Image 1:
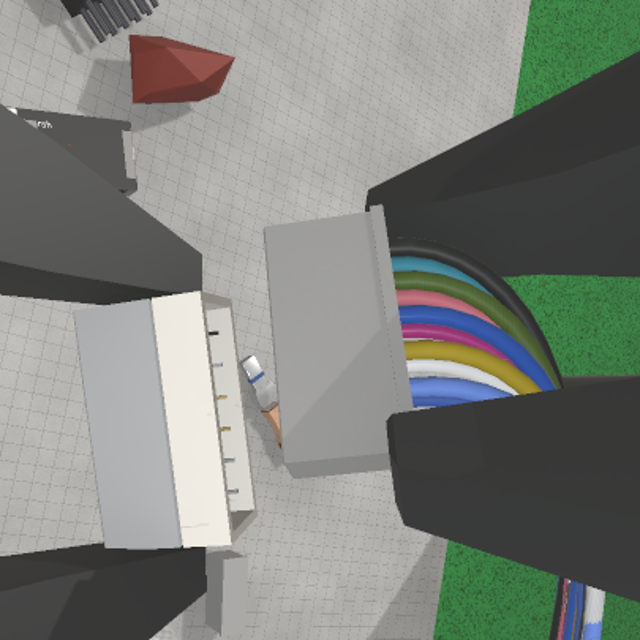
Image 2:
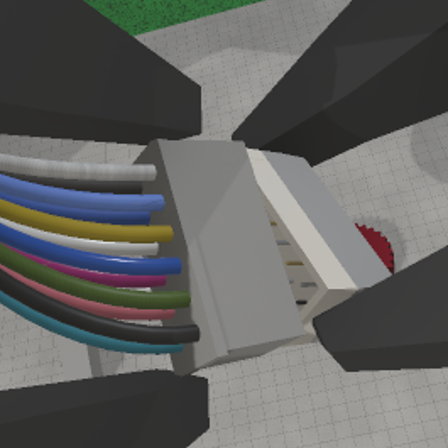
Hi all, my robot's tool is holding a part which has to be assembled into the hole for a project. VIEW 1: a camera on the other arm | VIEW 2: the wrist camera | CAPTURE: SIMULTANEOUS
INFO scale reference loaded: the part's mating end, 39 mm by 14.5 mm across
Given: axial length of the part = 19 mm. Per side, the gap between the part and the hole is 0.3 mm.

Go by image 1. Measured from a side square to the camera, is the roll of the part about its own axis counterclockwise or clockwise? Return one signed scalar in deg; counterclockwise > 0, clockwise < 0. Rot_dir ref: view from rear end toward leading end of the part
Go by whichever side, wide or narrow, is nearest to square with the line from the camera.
-21
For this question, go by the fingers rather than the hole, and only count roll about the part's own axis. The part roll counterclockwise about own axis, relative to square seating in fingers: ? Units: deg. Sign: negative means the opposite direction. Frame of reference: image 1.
+21
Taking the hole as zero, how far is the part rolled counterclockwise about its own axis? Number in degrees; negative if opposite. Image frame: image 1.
-20
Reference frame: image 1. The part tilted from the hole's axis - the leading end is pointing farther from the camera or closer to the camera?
Closer
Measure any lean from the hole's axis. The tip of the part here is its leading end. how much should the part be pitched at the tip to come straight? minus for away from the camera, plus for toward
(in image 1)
-7°
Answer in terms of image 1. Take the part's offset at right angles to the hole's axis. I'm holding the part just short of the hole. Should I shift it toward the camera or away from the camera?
I should shift it away from the camera.
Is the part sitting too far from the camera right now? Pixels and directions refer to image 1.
No
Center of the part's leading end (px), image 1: [277, 354]
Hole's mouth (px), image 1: [231, 413]
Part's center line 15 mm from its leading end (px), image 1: [369, 343]
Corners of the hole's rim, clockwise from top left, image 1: [204, 302], [229, 307], [254, 509], [233, 532]
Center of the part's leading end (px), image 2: [253, 247]
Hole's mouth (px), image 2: [255, 241]
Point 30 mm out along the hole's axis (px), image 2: [137, 239]
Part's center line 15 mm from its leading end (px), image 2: [187, 254]
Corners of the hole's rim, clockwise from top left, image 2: [232, 156], [319, 288], [280, 335], [202, 203]
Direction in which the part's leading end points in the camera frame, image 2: [0.80, -0.05, 0.60]
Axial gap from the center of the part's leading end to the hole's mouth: 1.16 cm
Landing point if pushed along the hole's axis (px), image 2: [295, 248]
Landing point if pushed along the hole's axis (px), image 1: [211, 362]
